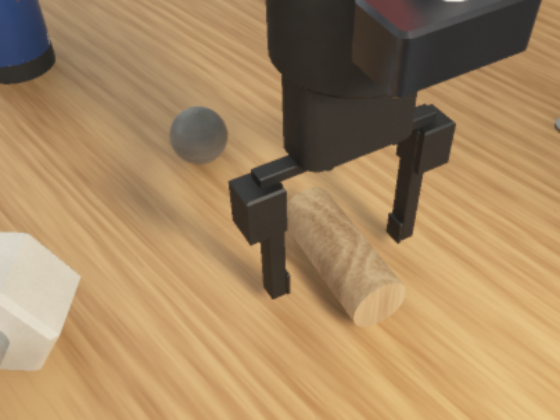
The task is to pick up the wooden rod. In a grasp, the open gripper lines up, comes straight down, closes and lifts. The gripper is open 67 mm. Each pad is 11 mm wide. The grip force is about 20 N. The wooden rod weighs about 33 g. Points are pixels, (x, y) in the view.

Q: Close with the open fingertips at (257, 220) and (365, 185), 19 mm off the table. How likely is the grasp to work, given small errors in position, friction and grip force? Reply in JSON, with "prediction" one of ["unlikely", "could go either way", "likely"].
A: {"prediction": "could go either way"}
